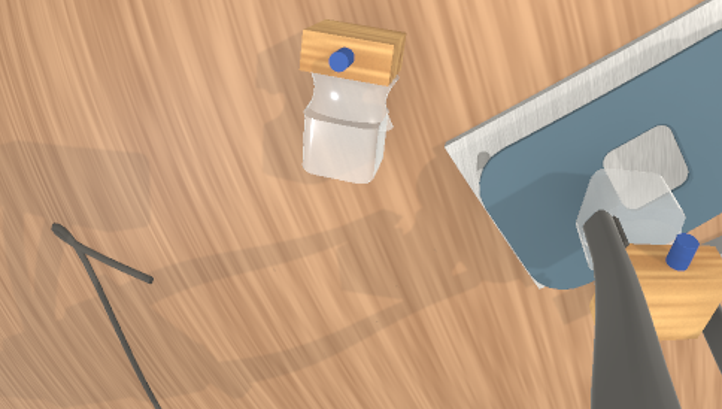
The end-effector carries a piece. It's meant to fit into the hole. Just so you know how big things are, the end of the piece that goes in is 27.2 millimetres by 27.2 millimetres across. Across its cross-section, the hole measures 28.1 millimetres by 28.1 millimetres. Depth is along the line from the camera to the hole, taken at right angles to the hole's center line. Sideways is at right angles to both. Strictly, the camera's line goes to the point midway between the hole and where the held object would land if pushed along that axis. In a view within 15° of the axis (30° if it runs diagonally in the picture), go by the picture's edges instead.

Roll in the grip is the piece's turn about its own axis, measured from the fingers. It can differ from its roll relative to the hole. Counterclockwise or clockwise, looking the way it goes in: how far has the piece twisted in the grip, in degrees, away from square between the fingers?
counterclockwise, 29 degrees
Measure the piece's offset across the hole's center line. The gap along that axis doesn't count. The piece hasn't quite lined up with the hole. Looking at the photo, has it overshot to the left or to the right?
It has overshot to the left.
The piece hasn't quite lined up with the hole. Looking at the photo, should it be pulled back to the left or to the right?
It should be pulled back to the right.
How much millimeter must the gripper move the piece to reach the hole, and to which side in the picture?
14.5 mm to the right
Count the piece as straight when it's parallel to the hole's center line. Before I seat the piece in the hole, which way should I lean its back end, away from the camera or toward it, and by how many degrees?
Toward the camera, by 9 degrees.
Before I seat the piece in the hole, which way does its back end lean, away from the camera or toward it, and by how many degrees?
Away from the camera, by 9 degrees.
